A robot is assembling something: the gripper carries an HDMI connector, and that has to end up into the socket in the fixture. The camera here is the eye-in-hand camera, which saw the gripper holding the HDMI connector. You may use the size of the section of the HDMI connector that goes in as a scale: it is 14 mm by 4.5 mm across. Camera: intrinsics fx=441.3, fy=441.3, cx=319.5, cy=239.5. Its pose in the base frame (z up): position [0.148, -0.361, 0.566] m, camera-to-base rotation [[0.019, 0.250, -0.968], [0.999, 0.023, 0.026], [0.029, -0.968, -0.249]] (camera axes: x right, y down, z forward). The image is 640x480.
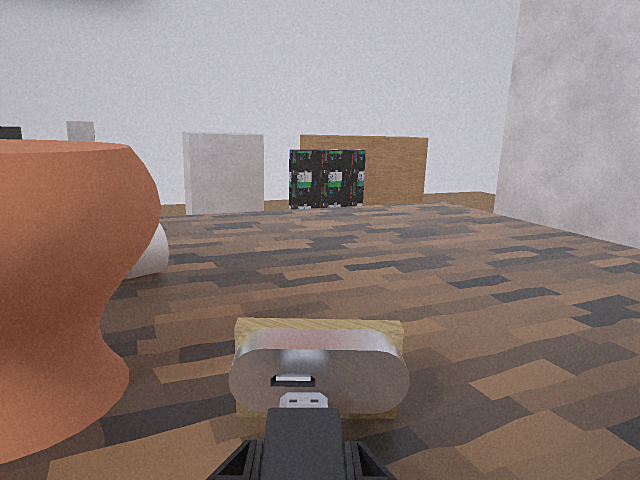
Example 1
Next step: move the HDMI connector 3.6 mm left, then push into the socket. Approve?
Yes. It's already straight, so go ahead.

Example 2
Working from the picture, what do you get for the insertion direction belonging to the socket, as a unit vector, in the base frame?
[-1.00, 0.00, 0.00]

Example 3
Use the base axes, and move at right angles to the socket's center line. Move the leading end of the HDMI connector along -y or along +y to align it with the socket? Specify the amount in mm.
-y, 3.6 mm

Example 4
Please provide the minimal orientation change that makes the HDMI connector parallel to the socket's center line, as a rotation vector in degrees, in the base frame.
[0, -2, -1]

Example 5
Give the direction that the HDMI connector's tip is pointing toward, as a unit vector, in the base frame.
[-1.00, -0.01, 0.03]
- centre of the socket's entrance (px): (293, 380)
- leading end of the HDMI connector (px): (303, 398)
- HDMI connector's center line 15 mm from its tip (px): (303, 433)
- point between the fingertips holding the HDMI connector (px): (303, 451)
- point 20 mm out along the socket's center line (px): (290, 420)

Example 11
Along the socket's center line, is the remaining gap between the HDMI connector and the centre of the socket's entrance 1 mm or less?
no
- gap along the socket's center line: 9.8 mm
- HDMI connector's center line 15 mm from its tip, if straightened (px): (302, 432)
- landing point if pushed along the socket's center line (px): (304, 380)
